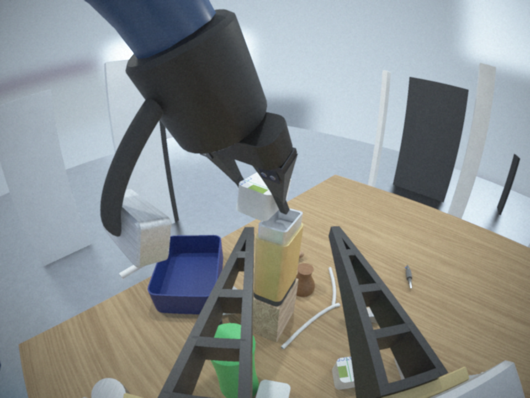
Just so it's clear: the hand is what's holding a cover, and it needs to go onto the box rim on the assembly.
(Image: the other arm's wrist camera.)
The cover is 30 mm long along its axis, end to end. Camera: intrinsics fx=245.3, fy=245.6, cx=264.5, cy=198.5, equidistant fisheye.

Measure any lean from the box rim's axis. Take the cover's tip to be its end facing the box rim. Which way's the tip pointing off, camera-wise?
Away from the camera.

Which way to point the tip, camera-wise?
Toward the camera.

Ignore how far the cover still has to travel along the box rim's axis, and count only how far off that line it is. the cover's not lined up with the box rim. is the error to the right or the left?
to the left

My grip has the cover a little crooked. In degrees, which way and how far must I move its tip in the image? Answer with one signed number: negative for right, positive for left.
-7°

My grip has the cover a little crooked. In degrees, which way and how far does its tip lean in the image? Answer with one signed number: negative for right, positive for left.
7°

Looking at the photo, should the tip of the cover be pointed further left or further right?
It should be pointed further right.

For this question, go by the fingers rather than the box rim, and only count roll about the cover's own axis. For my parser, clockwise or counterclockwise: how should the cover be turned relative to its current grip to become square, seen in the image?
clockwise

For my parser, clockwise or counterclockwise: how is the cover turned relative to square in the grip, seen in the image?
counterclockwise

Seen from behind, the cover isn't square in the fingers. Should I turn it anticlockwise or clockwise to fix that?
clockwise
